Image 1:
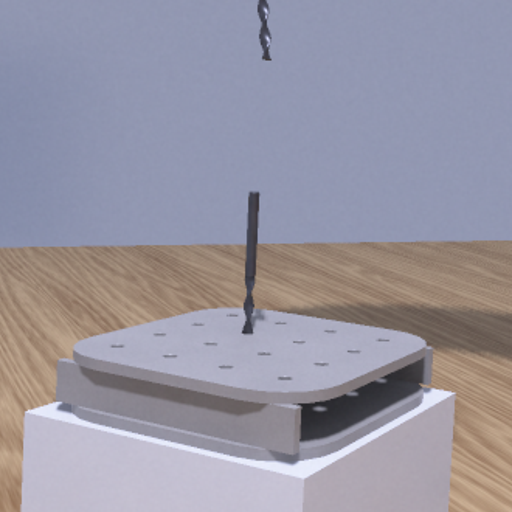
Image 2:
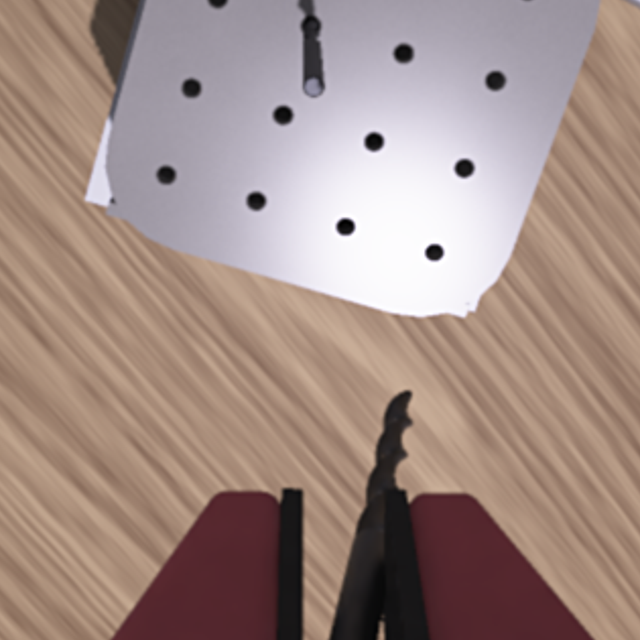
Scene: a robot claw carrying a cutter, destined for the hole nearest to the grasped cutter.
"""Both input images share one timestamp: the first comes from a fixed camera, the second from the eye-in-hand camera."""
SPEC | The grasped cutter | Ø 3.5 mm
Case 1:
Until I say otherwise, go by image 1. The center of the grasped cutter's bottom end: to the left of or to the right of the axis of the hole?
Left
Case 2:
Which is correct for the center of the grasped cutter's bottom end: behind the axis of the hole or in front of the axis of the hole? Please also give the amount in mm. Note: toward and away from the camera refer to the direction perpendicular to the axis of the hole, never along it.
In front, 2 mm
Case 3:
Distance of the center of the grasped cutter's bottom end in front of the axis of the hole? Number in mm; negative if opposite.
2
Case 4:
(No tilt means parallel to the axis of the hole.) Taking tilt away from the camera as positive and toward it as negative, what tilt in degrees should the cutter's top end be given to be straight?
-15°
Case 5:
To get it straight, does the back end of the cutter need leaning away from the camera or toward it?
Toward the camera
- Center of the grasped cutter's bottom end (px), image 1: (266, 59)
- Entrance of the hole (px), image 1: (264, 353)
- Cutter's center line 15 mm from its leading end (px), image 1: (263, 11)
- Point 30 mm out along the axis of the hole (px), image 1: (269, 255)
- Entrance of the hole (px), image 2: (374, 141)
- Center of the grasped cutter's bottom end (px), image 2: (402, 401)
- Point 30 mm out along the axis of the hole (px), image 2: (386, 196)
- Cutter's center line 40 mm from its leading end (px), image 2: (364, 586)
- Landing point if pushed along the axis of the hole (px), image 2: (359, 153)
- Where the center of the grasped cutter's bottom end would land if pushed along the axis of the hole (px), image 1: (252, 354)
